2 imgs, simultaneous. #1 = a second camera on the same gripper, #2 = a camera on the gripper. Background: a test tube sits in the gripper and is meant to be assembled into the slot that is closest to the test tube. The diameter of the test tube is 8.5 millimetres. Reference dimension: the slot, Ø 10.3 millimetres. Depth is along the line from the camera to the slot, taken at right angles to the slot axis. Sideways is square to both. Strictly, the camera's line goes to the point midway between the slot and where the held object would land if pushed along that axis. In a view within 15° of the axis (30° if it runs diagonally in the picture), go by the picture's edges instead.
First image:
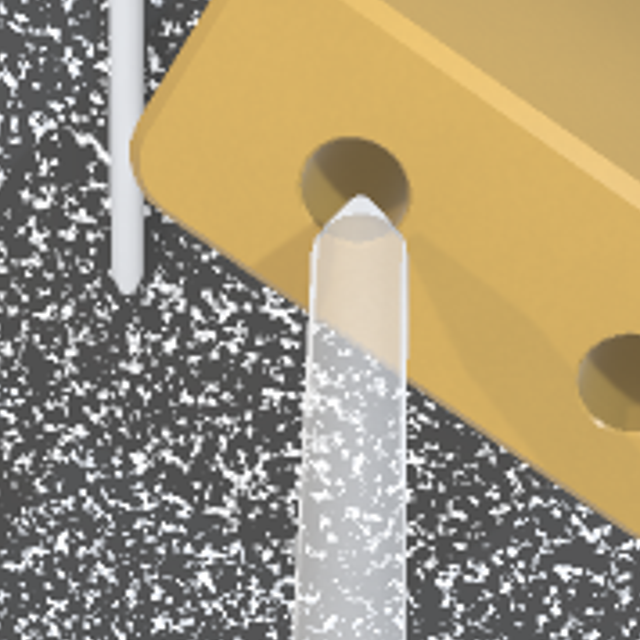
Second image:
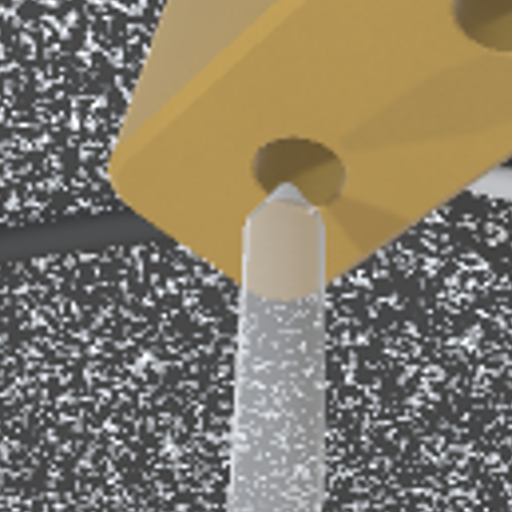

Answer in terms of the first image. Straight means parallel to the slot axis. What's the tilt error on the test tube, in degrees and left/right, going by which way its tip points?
15° left
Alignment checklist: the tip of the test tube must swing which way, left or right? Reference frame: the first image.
right
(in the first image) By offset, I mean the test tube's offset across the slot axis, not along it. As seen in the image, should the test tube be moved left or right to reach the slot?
Left
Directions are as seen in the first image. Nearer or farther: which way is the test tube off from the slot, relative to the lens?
Nearer
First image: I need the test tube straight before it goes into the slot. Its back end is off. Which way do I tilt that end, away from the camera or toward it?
Toward the camera.
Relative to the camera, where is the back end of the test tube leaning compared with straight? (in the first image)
Away from the camera
